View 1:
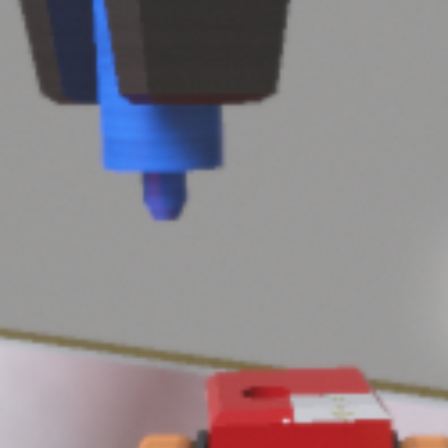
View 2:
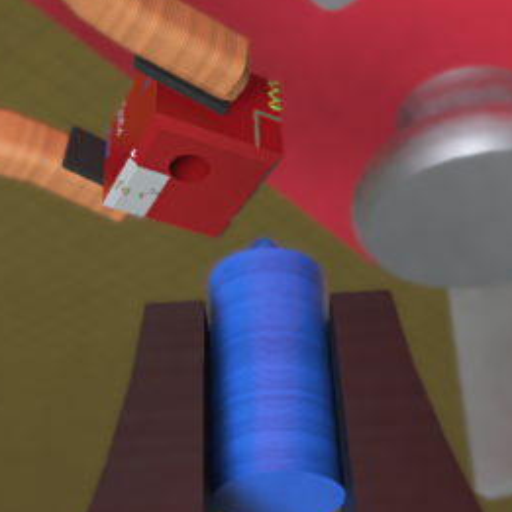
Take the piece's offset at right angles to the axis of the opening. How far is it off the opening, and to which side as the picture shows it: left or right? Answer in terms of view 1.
11.4 mm to the left
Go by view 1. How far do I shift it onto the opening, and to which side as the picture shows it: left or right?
11.4 mm to the right
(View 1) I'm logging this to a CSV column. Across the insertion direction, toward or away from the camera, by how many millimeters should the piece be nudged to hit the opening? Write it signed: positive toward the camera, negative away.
5.1
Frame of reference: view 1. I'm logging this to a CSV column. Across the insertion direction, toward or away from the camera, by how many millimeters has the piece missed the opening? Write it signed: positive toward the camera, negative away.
-5.1
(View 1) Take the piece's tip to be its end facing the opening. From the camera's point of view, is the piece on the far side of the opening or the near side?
The far side
